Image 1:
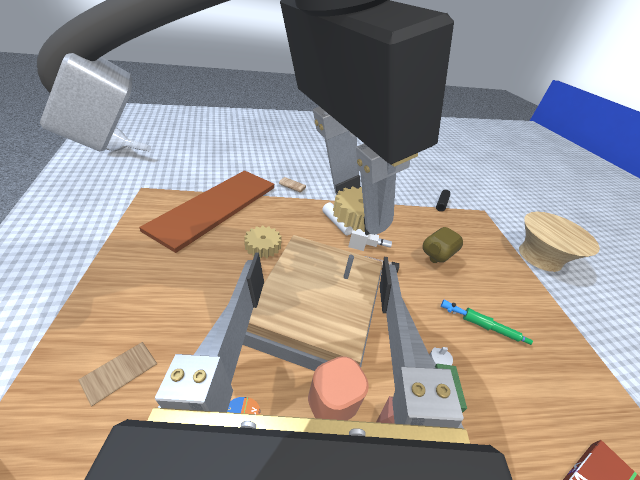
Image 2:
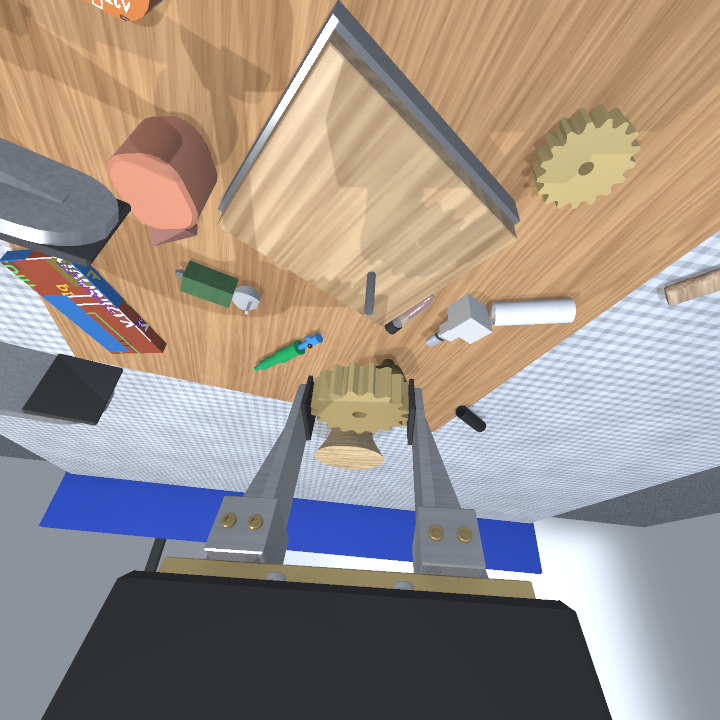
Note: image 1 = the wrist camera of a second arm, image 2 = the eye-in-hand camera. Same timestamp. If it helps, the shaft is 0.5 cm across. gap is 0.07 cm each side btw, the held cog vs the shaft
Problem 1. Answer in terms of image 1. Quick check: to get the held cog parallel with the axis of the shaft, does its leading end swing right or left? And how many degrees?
0°
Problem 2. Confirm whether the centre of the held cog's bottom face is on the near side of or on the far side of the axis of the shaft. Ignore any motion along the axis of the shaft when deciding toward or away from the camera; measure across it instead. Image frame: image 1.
near side
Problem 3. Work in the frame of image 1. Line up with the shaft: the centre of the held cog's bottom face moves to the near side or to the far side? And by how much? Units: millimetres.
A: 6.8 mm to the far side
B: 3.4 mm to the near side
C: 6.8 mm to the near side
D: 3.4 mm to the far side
D
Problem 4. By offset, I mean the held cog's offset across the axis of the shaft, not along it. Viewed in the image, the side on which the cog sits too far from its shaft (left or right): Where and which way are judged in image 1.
Left
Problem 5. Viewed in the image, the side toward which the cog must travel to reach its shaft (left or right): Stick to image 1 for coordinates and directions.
Right
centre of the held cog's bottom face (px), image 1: (358, 215)
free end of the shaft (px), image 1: (351, 256)
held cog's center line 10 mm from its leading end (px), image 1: (361, 205)
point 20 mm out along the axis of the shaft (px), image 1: (355, 240)
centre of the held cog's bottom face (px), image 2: (361, 387)
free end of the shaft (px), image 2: (368, 311)
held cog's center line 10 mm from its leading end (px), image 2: (360, 407)
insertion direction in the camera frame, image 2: [0.07, -0.83, 0.55]
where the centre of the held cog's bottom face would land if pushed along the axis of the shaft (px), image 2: (367, 306)
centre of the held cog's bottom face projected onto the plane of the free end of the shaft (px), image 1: (347, 257)
